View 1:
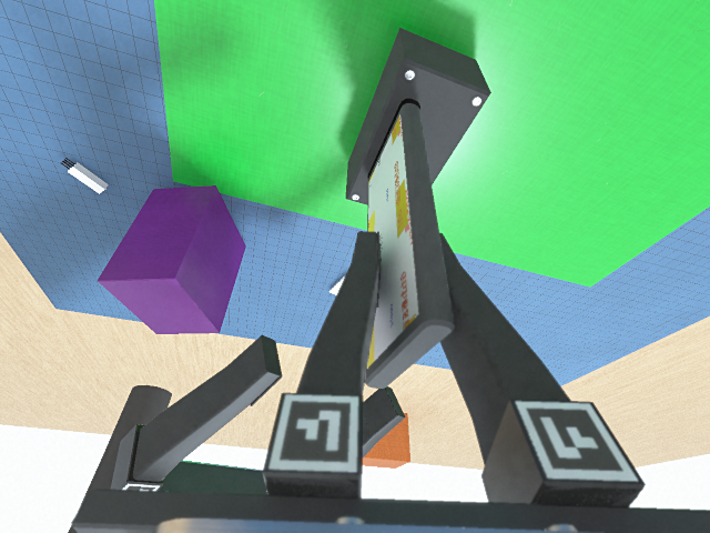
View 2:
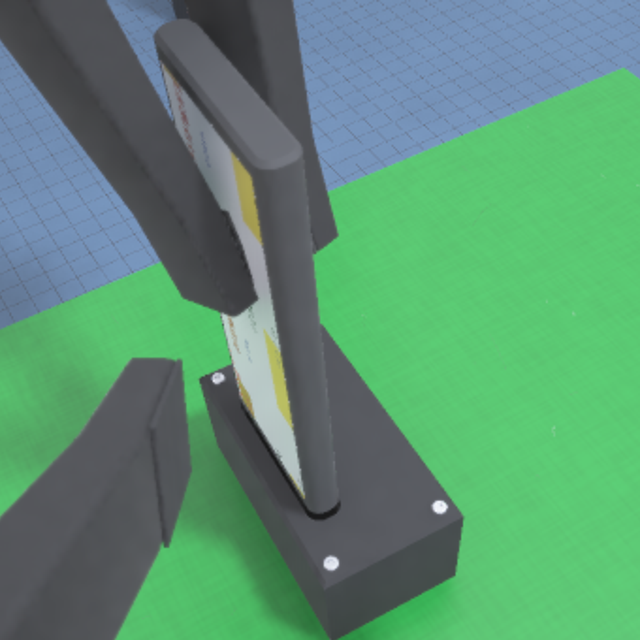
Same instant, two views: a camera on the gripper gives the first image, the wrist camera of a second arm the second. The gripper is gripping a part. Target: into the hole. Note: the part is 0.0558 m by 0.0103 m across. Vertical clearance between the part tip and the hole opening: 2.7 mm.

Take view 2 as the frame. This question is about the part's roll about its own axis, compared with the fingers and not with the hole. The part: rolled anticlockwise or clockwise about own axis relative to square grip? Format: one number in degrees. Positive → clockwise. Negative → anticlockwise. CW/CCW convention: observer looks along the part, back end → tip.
19
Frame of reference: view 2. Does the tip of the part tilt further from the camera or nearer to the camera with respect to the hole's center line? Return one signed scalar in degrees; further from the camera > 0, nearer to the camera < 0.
0
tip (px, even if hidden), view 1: x=391, y=148
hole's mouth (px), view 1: x=391, y=145
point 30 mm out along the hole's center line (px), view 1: x=393, y=177
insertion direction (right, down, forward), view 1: [0.03, -0.78, 0.63]
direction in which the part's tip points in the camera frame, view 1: [0.04, -0.78, 0.63]
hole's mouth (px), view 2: x=288, y=451
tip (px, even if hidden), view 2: x=287, y=447
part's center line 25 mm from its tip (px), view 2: x=278, y=400
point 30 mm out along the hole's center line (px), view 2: x=278, y=395
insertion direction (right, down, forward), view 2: [0.05, 0.56, 0.83]
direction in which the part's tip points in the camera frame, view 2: [0.06, 0.56, 0.83]
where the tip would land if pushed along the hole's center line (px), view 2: x=288, y=451
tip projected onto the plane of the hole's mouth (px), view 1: x=391, y=145
